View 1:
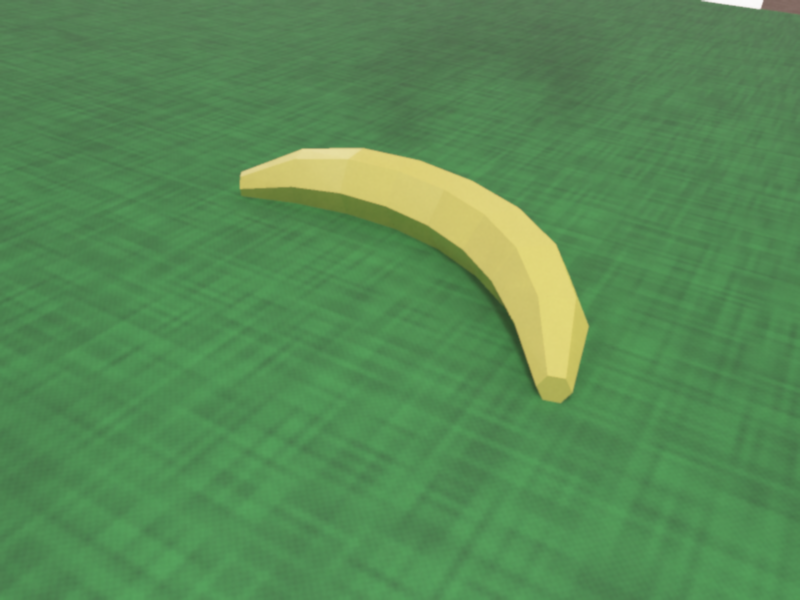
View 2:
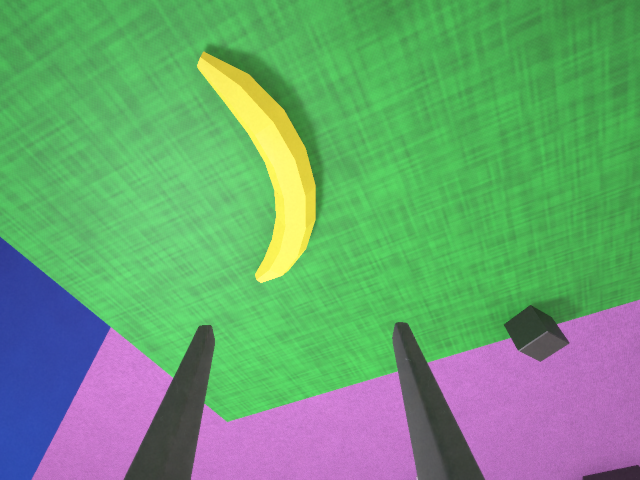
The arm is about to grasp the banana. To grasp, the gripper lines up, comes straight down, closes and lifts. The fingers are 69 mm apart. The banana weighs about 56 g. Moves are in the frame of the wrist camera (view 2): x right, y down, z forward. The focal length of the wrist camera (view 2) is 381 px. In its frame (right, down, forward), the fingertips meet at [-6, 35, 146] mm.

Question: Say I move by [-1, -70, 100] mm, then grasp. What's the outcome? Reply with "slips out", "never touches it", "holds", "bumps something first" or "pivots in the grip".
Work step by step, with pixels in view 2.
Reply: Open fingertips: [254, 185] and [361, 186]
Their height above the table: 6 mm
Way in: clear.
The fingers overlap it by 17 mm from their tips.
Width at the pads: 26 mm
Once gripped, the pads press on it about 5° from head-on.
Weight: about 56 g
Center of mass: [280, 189], 10 mm horizontally from the middle of where it's gripped
The pads can hold that.
Answer: holds

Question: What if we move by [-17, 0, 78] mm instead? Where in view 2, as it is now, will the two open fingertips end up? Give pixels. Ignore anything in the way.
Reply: [221, 300] and [339, 299]

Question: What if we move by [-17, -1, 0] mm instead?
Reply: [169, 330] and [350, 327]

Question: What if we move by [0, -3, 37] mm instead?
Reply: [234, 309] and [378, 307]

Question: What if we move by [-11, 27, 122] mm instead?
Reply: [246, 329] and [345, 328]
